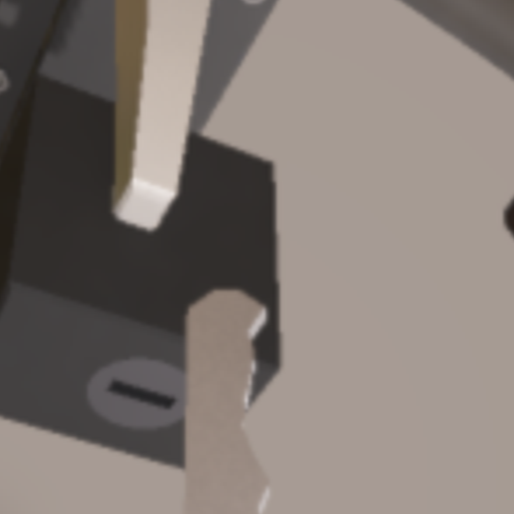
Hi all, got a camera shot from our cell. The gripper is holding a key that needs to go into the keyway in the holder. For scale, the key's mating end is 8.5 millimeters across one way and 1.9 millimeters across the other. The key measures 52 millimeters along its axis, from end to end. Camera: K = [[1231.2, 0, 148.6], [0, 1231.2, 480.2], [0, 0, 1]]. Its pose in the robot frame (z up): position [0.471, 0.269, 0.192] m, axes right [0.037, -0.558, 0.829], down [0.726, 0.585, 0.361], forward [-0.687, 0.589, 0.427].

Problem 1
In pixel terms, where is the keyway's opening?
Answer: (141, 394)

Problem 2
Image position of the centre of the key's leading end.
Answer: (226, 296)

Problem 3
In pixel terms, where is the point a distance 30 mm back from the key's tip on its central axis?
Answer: (228, 508)

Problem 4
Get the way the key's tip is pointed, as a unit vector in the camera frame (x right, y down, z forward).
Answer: [0.03, -0.79, 0.62]

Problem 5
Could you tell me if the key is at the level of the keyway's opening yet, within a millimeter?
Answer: No

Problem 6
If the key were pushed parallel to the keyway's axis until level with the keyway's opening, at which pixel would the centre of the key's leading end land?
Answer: (226, 258)

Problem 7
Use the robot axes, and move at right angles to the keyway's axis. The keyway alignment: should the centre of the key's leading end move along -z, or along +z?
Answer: +z

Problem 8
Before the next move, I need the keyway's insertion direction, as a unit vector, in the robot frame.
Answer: [-0.99, -0.16, -0.02]

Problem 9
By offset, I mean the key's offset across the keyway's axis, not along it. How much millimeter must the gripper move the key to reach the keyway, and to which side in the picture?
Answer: 10 mm to the left

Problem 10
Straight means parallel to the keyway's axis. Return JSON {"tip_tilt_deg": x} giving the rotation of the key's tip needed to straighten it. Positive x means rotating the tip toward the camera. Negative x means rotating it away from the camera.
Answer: {"tip_tilt_deg": 3}

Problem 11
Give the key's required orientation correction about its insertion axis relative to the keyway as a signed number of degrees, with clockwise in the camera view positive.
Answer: 27°

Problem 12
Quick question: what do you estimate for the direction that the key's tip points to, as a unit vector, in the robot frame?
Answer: [-0.99, -0.12, 0.01]

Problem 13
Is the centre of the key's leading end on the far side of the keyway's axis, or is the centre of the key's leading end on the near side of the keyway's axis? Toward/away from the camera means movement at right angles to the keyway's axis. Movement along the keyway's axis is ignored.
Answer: Near side
